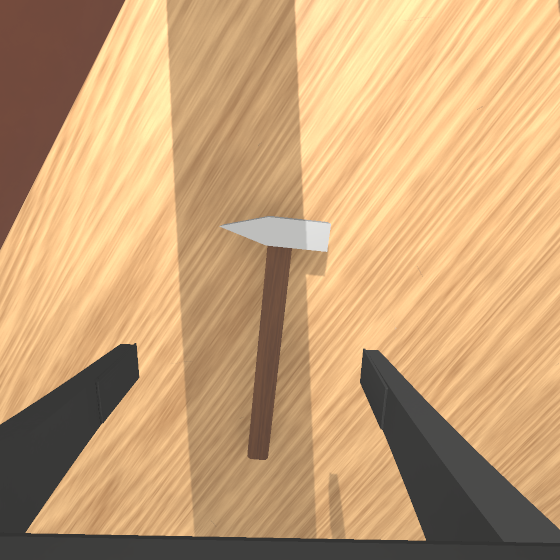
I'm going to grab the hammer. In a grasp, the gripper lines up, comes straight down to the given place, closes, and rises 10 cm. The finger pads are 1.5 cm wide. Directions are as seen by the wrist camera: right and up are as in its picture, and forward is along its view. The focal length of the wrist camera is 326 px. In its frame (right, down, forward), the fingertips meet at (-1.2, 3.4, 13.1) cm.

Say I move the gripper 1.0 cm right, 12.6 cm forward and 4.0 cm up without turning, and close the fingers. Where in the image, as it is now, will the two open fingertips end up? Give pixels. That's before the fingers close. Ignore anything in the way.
(220, 270) and (334, 273)

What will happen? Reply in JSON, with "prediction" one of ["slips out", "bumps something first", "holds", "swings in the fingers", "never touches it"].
{"prediction": "holds"}
